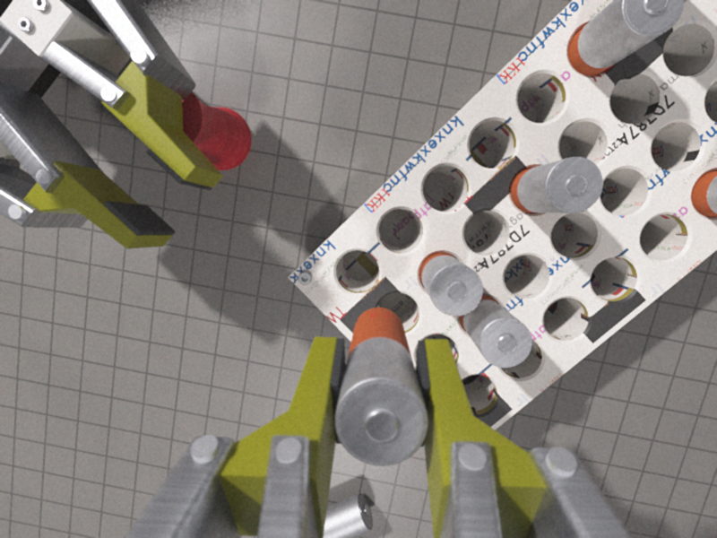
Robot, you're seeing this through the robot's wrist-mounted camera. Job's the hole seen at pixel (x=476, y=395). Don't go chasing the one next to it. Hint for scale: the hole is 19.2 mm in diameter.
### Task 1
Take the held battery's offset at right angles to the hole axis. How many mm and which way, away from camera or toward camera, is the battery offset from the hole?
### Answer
50.7 mm toward the camera.
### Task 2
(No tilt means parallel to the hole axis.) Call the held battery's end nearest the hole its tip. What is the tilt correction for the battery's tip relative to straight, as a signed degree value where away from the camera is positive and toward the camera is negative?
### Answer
-2°
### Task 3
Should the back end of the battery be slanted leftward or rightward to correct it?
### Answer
It should be slanted leftward.
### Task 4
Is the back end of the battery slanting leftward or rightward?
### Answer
It slants rightward.
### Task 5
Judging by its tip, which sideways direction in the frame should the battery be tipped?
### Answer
Right
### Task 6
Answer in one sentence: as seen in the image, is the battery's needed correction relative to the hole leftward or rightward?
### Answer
Its needed correction is rightward.
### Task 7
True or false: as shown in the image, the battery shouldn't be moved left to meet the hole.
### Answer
True
